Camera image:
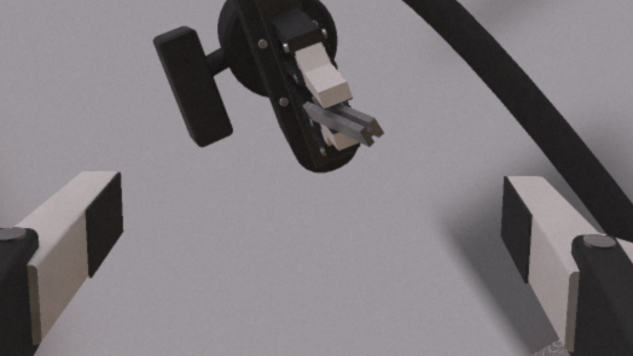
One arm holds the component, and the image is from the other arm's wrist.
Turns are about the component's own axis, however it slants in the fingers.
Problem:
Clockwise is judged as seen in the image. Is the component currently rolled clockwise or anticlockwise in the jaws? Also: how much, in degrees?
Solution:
Anticlockwise, 16°

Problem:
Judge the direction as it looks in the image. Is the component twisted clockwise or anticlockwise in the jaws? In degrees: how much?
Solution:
Anticlockwise, 16°
